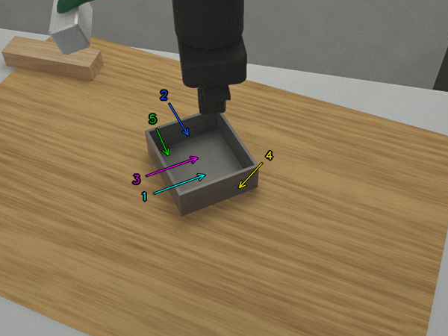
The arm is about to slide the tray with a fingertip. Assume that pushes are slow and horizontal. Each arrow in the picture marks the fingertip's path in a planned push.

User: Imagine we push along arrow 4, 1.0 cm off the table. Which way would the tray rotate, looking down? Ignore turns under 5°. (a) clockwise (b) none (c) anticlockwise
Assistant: a
